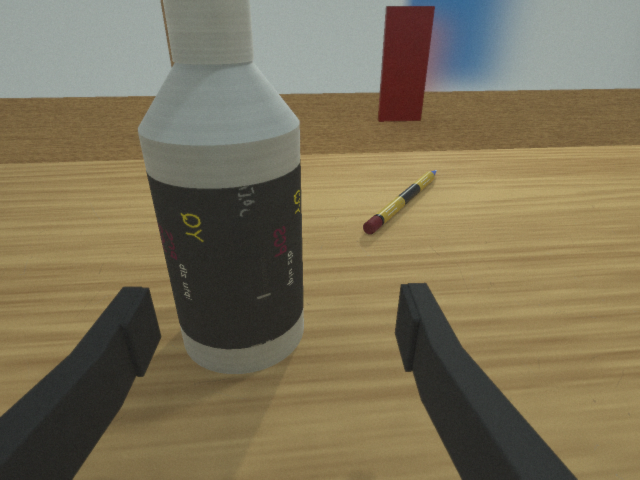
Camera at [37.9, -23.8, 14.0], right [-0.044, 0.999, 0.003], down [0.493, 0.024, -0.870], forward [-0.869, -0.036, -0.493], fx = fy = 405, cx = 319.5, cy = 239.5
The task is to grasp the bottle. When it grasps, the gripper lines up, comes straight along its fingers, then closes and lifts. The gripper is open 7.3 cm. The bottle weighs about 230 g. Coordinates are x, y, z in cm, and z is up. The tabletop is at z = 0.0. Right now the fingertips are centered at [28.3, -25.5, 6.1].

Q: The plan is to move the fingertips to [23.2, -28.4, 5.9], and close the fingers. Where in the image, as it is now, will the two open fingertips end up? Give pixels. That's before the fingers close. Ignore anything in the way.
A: [137, 233] and [311, 232]

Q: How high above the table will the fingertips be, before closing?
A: 5.9 cm

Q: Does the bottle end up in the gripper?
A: Yes
